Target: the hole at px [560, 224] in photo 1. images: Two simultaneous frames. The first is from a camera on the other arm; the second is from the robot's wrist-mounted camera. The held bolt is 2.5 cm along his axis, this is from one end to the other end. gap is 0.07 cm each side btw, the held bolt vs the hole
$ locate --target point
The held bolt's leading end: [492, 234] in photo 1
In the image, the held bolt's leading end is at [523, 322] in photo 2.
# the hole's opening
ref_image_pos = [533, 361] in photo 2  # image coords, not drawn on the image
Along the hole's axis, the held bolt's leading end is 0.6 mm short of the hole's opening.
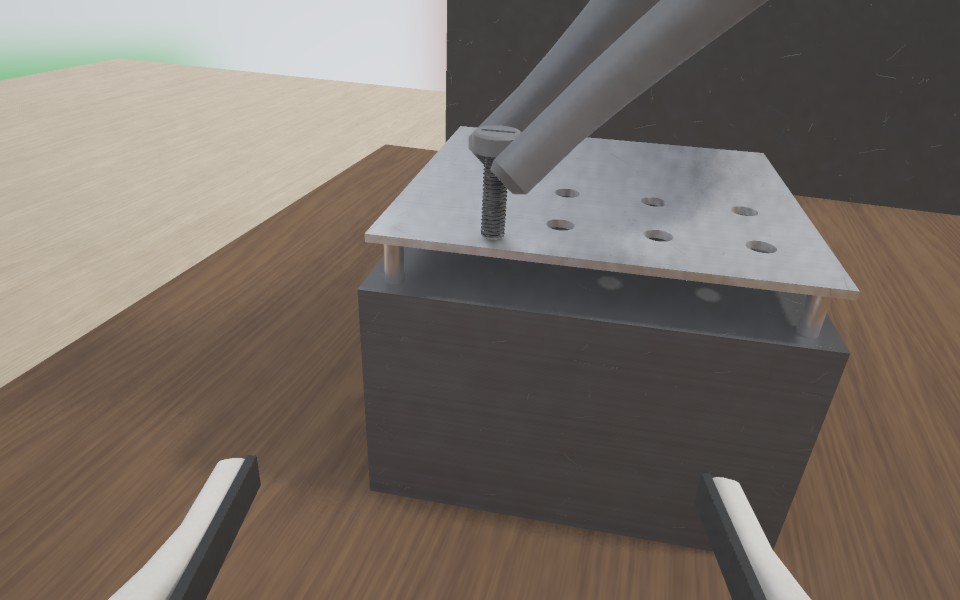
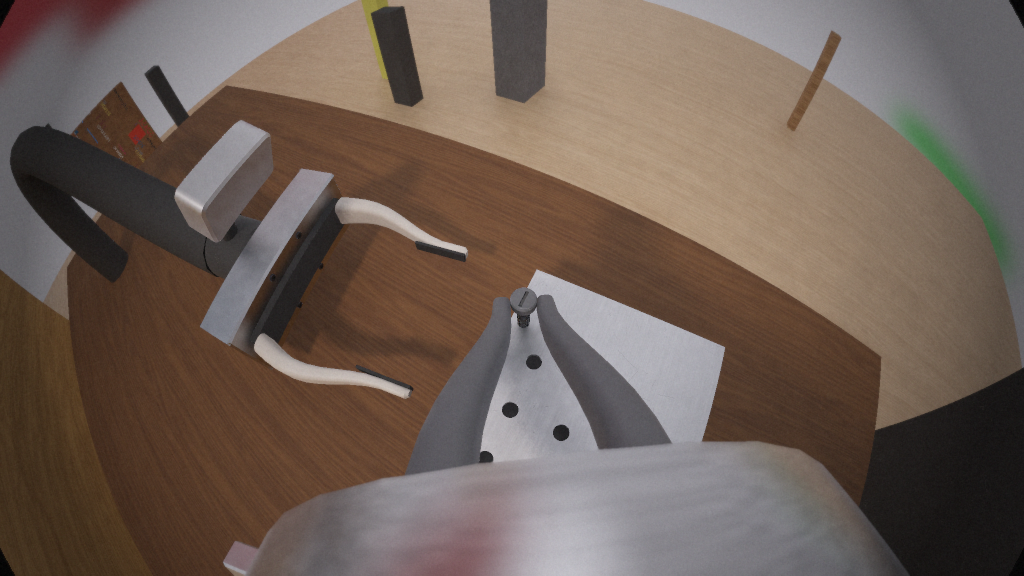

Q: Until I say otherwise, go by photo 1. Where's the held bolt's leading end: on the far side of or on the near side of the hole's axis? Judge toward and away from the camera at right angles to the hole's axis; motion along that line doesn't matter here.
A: Near side
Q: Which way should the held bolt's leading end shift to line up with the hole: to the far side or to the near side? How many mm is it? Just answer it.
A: Far side, 11.1 mm
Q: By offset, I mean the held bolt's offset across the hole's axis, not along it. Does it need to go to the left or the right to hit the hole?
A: right
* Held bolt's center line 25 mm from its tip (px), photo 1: [498, 132]
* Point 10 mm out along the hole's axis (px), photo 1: [564, 187]
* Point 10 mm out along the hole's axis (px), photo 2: [534, 355]
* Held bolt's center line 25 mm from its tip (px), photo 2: [523, 299]
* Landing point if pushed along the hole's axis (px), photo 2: [523, 323]
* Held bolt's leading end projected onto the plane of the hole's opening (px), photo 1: [492, 237]
